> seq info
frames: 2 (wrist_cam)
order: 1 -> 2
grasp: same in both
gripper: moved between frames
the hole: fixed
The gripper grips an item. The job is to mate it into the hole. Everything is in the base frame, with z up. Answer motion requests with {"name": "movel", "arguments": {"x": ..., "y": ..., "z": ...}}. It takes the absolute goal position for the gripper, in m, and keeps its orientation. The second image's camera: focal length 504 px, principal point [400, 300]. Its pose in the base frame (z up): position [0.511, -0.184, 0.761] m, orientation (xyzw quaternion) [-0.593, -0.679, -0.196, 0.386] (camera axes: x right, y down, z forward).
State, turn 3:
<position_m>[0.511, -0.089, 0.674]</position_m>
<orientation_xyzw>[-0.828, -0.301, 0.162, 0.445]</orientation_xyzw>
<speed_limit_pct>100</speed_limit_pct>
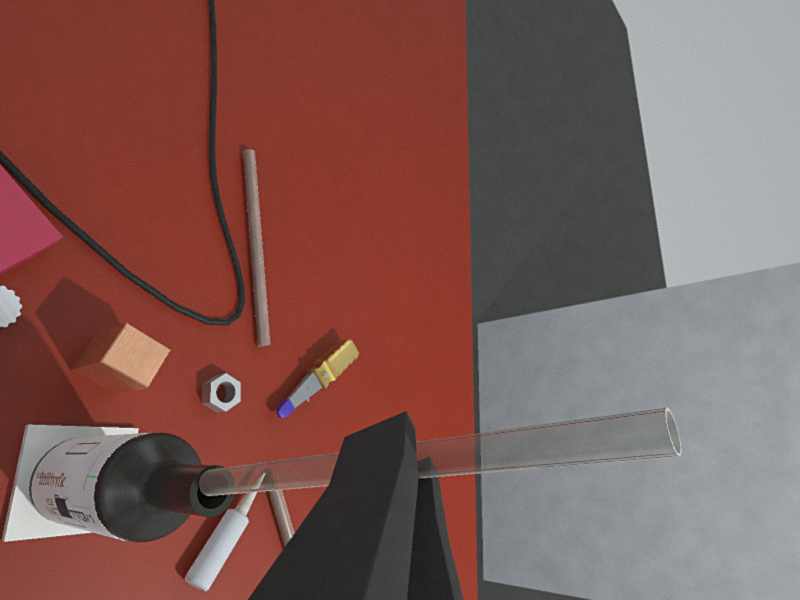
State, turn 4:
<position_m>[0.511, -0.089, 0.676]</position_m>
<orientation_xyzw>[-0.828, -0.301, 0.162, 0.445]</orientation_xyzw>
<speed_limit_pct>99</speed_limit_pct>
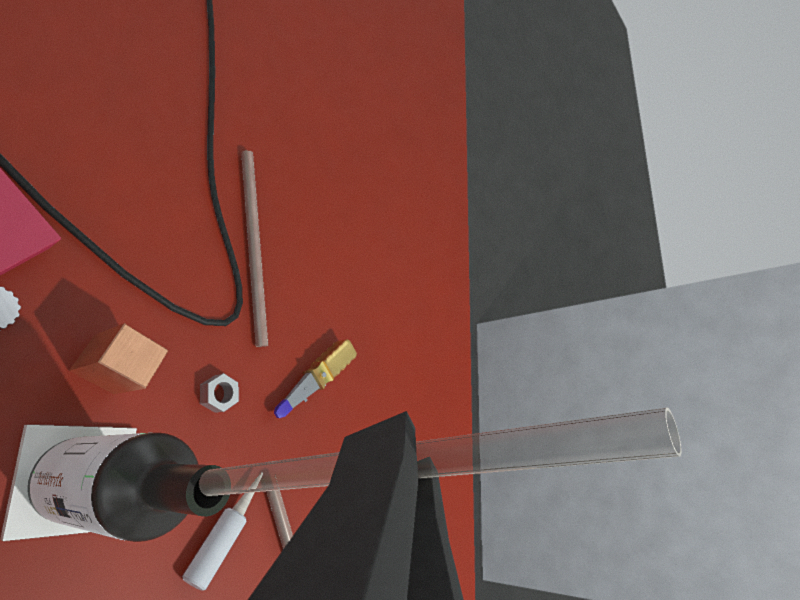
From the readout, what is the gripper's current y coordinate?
-0.089 m
